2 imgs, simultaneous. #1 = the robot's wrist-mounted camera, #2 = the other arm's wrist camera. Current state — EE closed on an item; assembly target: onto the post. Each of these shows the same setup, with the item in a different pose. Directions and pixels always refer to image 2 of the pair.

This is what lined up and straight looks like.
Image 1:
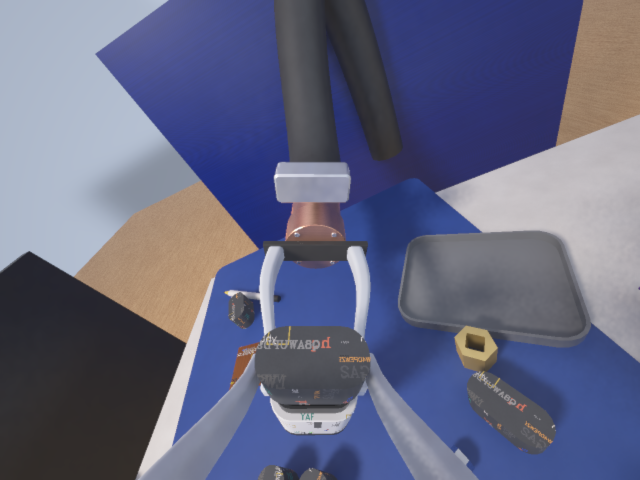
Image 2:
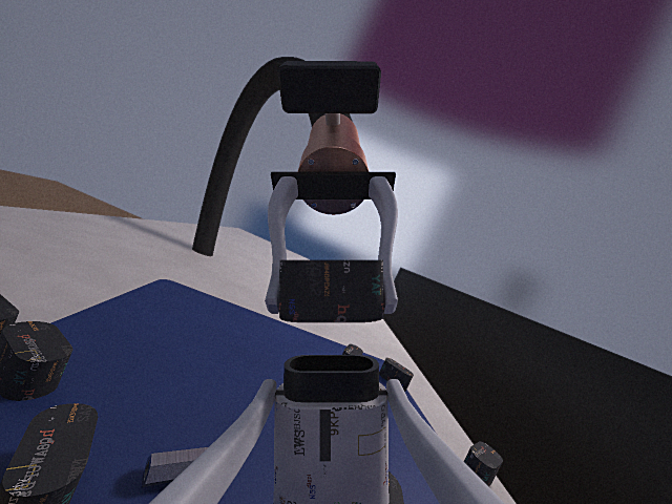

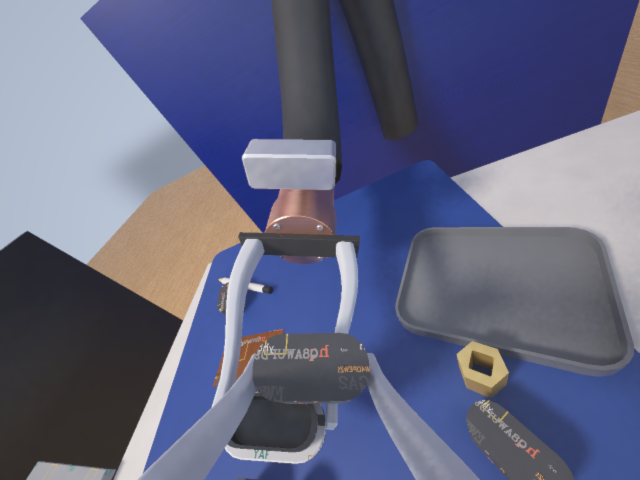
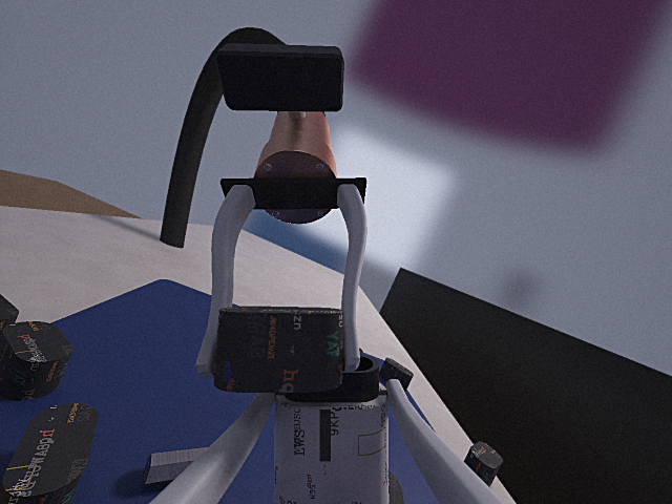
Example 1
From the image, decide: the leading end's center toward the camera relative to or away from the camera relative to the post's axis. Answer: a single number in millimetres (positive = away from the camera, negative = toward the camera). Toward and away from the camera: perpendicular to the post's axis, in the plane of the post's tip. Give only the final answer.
-18.1
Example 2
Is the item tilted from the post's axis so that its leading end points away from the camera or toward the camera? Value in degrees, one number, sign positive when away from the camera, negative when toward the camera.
-5
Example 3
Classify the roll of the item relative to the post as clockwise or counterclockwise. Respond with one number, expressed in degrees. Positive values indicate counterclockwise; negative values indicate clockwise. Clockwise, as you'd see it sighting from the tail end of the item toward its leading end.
3
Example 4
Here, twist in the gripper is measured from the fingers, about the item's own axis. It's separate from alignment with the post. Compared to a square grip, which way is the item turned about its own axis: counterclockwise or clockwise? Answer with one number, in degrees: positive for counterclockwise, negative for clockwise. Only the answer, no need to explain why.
0
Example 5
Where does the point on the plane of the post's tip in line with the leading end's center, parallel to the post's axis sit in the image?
(280, 383)
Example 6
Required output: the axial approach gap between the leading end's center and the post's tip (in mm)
1.7 mm

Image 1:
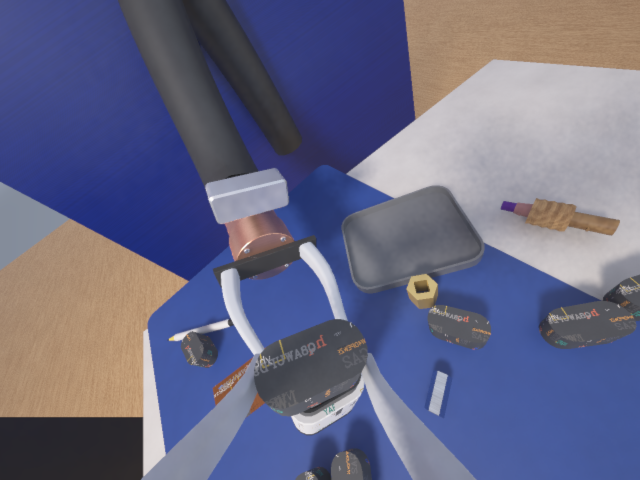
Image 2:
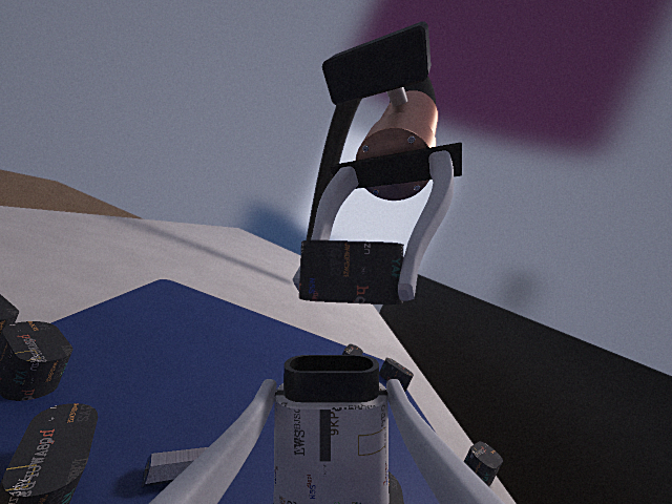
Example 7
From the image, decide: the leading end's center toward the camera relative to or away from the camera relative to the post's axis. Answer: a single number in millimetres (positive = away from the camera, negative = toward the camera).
0.3
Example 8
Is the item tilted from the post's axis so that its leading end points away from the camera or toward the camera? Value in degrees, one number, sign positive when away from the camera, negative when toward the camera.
-2
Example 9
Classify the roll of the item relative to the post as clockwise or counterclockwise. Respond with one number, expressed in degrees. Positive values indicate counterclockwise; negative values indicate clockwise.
-4
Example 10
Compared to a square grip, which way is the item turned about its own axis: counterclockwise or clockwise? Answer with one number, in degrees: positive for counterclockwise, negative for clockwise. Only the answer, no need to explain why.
22
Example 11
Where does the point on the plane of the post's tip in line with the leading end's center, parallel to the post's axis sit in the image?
(350, 362)
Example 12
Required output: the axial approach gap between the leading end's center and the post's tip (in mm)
29.7 mm

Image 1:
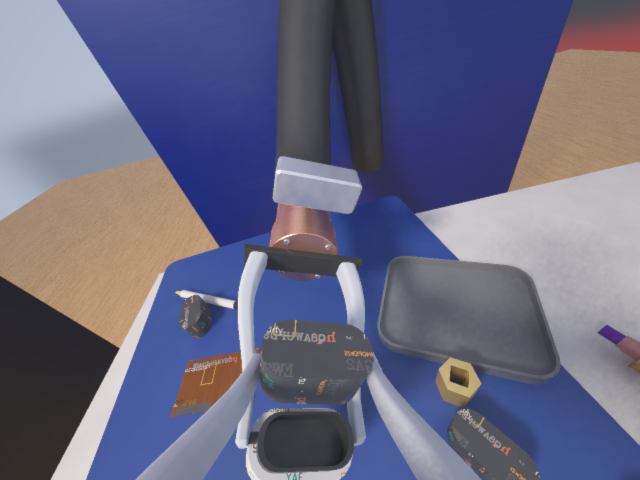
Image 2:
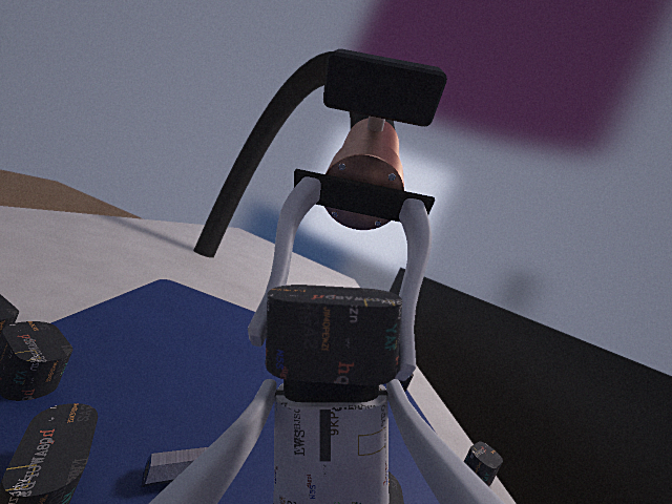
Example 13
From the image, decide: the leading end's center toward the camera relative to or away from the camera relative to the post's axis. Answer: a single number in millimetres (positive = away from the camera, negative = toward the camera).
-24.1
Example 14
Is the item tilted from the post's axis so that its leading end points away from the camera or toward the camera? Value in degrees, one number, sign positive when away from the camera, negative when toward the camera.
7
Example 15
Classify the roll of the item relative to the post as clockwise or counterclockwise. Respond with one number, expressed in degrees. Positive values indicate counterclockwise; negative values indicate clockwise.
-2
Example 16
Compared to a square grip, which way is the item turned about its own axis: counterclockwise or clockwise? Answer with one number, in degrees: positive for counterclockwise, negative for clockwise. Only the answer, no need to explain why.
1
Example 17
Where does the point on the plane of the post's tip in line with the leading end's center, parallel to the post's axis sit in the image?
(331, 388)
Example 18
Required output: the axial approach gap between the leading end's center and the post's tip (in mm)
9.3 mm

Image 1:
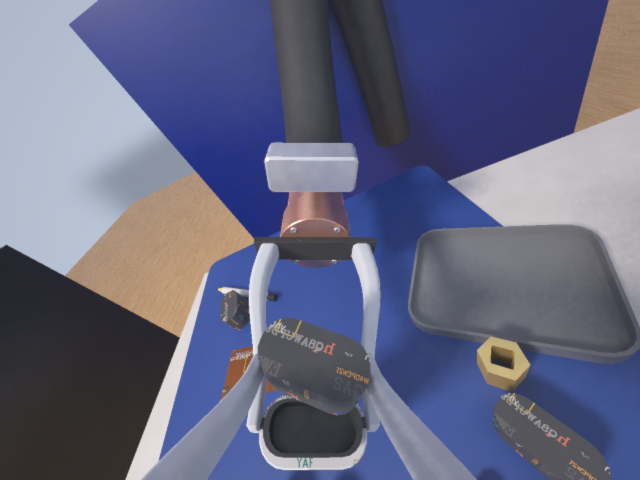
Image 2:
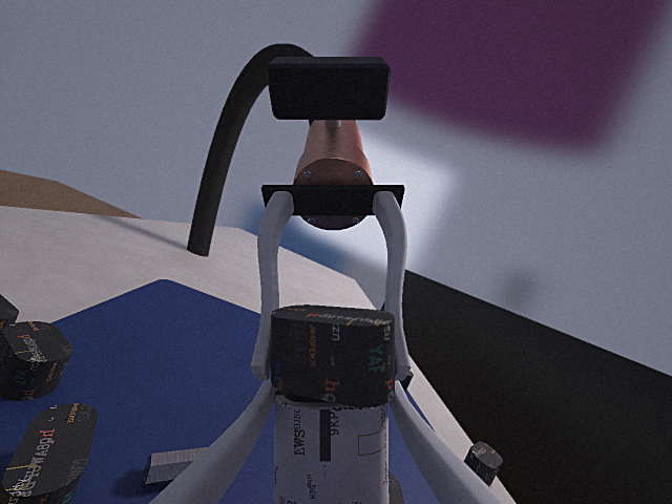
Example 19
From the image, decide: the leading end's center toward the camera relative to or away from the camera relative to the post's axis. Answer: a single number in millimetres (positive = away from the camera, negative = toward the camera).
-20.7
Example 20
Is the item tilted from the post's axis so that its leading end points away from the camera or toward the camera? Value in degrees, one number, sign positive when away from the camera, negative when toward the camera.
2
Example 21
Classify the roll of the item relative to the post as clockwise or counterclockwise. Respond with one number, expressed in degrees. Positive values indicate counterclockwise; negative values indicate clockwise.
-20
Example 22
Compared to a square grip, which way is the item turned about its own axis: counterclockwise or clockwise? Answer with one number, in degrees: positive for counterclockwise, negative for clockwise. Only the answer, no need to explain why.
-20
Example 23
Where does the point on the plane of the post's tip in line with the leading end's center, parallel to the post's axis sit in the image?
(331, 383)
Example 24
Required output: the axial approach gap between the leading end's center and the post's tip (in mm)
0.7 mm

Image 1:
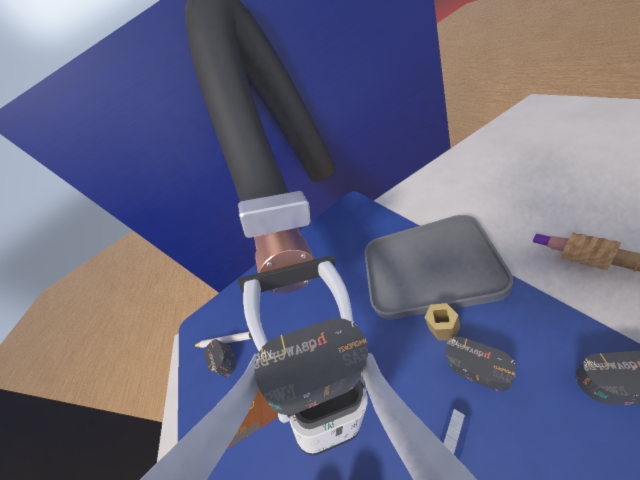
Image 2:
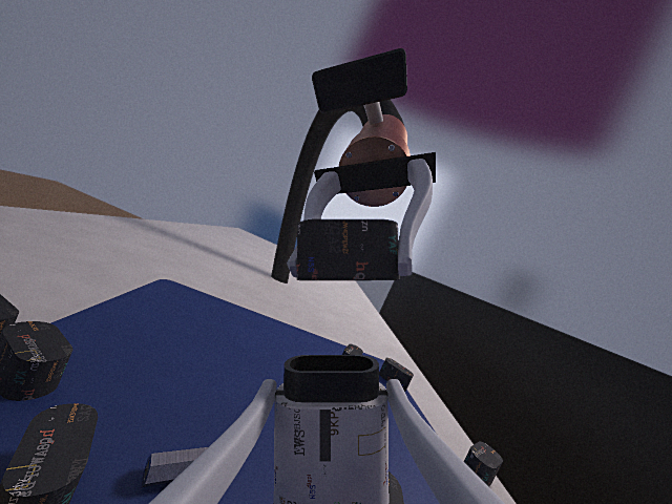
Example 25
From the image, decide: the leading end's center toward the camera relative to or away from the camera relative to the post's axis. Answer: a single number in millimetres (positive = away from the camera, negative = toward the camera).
0.5
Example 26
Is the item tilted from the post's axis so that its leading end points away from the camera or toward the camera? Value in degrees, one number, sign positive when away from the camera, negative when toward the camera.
-5
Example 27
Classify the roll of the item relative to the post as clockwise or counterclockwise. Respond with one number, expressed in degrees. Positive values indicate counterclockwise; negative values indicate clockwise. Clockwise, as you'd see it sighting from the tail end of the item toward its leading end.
1
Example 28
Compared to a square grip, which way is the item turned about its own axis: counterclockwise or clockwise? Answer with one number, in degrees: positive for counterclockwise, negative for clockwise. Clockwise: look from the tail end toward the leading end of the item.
19
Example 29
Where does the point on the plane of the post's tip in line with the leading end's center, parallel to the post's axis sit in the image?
(348, 362)
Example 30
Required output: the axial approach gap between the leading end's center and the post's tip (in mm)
39.0 mm
